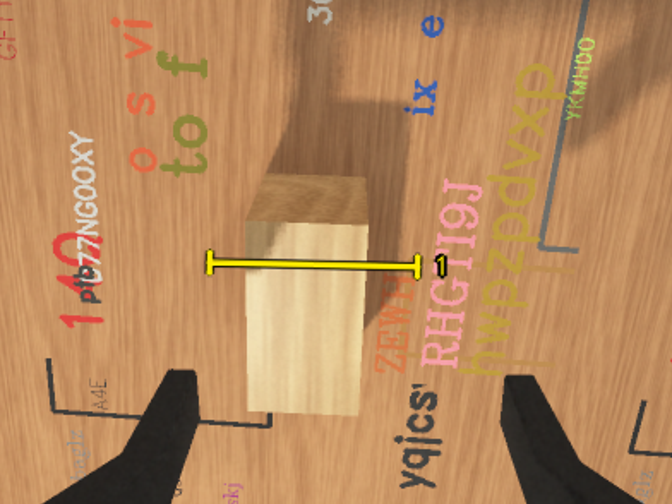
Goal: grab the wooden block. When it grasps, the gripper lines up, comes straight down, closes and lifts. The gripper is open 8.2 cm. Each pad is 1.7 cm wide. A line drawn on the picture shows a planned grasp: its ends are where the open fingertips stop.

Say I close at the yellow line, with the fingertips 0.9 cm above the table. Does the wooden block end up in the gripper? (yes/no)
yes
